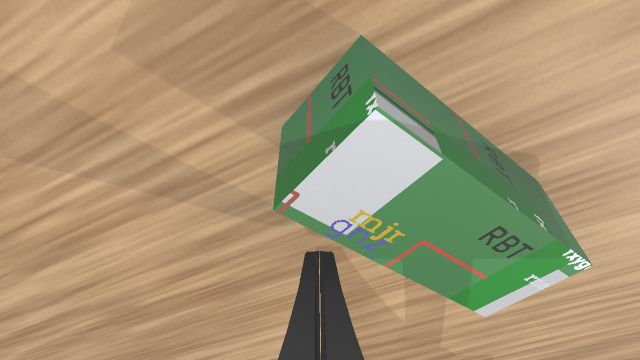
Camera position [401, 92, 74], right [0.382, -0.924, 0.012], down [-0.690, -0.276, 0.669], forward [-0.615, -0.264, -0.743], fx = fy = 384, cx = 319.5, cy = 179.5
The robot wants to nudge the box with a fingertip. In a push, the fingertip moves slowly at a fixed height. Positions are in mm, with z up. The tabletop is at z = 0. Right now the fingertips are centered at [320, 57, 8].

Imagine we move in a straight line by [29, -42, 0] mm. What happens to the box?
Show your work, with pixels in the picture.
The push goes from [319, 256] to [508, 228].
In the picture, it goes mostly right.
The center of mass is at [430, 193]. Projected to the push's height, it's at [426, 178].
The push's line passes below the center of mass.
Pushing right, below the center of mass, turns it counterclockwise.
Answer: It slides, and turns counterclockwise by about 25° (seen from above).

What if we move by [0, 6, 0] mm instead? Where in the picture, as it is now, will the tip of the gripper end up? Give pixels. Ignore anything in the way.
[299, 251]
